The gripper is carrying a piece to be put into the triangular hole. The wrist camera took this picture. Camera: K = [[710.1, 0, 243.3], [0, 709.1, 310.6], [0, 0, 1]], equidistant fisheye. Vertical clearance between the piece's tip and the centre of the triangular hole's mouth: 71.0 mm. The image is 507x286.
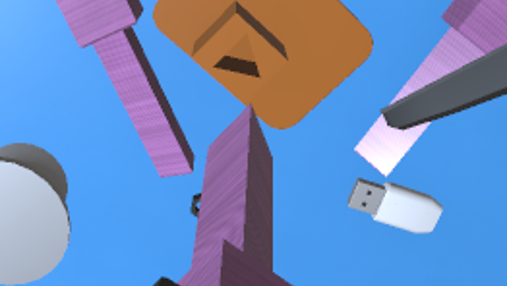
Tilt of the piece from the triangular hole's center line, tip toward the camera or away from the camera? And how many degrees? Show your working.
Tip at (244, 135)
50 mm back along its center line: (235, 267)
If it were straight, that would be at (248, 236)
The difference has a component of 32.5 px away from the camera
At about 4.68 px/mm, that's 32.5 / 4.68 = 6.9 mm
Its back end leans asin(6.9 / 50) = 8° that way, so its tip points toward the camera
=> Toward, 8°

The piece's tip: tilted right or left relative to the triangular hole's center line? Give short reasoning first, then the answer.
Tip at (244, 135)
50 mm back along its center line: (235, 267)
If it were straight, that would be at (248, 236)
The difference has a component of 15.5 px left
At about 5.47 px/mm, that's 15.5 / 5.47 = 2.8 mm
Its back end leans asin(2.8 / 50) = 3° that way, so its tip points right
=> Right

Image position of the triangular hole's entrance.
(239, 59)

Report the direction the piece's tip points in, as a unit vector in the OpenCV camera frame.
[0.03, -0.69, 0.72]

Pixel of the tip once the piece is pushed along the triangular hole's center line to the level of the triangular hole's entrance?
(240, 59)

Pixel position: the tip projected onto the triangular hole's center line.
(243, 135)
